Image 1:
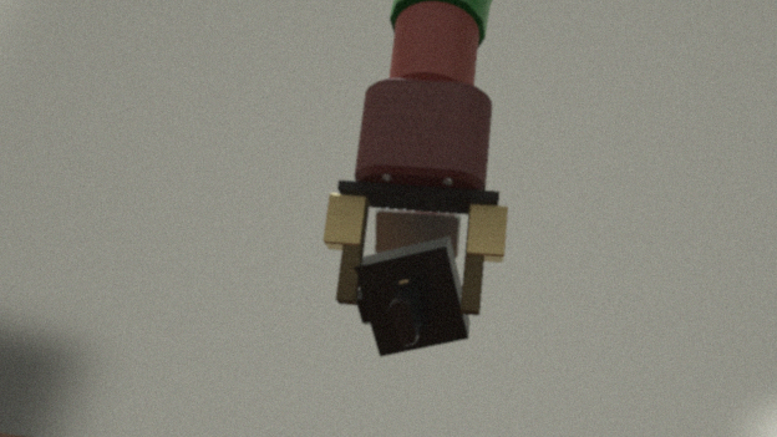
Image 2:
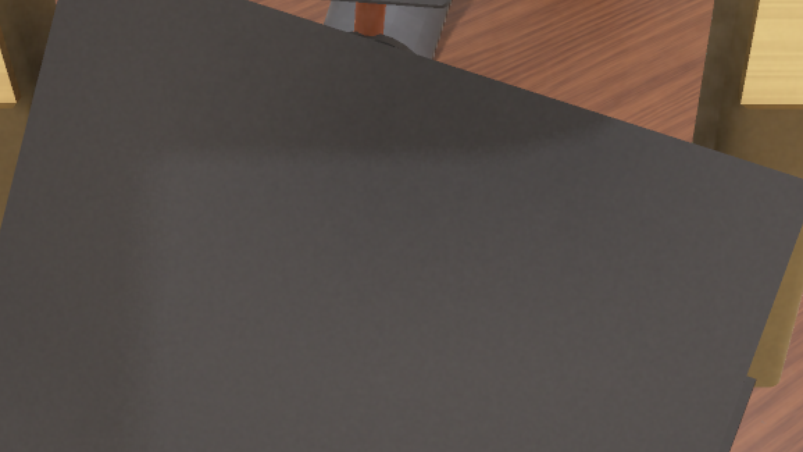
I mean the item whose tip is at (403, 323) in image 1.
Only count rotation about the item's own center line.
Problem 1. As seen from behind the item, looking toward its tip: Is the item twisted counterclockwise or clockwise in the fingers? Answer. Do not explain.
Clockwise
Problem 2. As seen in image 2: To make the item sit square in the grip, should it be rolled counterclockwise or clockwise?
Counterclockwise
